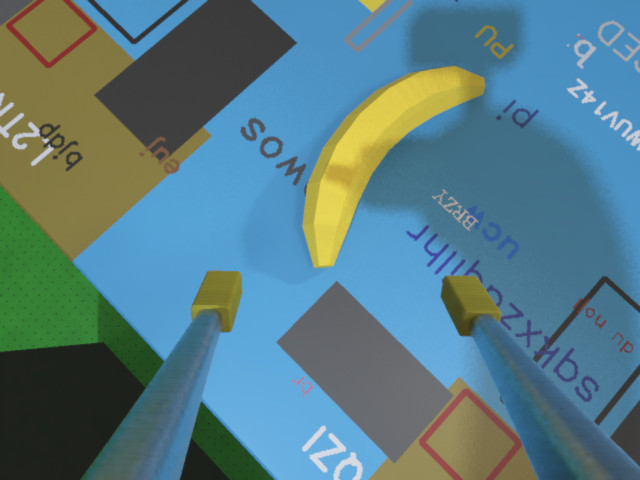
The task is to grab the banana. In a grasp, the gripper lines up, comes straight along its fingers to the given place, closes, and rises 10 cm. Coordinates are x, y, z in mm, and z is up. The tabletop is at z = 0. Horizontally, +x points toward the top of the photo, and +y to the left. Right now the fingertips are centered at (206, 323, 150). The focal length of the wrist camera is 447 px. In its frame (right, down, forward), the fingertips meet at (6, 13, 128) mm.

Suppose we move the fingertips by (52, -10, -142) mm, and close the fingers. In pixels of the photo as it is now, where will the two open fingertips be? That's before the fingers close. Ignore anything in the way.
(294, 218) and (386, 220)

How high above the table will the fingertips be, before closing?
8 mm

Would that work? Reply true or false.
true
